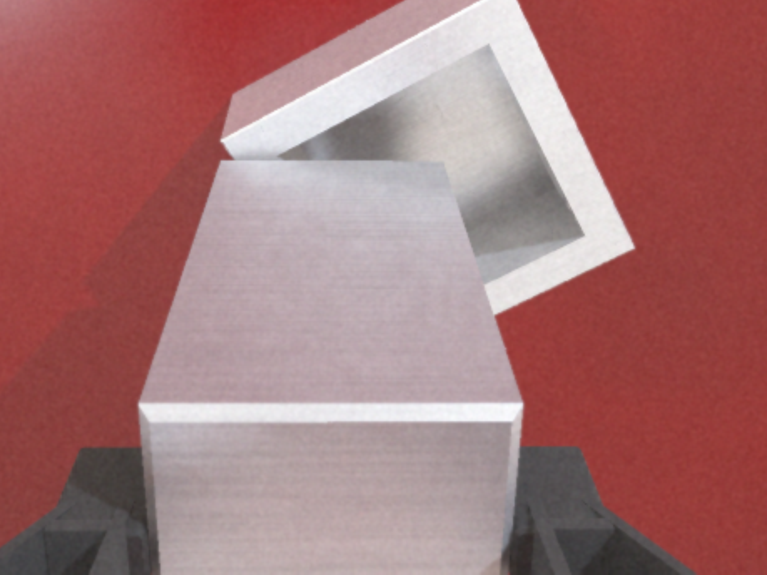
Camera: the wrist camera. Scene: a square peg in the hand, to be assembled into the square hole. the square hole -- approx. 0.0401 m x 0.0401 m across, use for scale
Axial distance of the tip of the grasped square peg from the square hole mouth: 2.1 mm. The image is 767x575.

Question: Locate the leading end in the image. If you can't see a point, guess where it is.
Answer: (331, 258)
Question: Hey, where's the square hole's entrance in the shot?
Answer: (434, 196)
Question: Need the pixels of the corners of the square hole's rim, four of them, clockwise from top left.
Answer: (276, 155), (489, 43), (585, 236), (386, 332)
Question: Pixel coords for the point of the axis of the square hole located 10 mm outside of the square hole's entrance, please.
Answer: (441, 221)
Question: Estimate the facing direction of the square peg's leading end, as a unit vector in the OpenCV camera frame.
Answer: [-0.02, -0.35, 0.94]
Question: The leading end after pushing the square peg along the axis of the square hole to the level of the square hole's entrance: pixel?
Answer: (331, 252)
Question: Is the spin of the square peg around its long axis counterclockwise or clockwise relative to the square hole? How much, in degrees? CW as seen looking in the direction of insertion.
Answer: clockwise, 29 degrees
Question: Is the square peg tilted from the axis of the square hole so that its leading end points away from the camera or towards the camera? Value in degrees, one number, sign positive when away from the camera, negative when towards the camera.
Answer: 2
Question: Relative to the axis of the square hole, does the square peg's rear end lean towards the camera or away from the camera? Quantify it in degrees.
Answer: towards, 2 degrees
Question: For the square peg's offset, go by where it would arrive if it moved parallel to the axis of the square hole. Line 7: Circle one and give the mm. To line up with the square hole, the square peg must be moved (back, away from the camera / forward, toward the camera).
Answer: Forward, toward the camera, 8 mm
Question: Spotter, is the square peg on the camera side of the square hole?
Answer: No
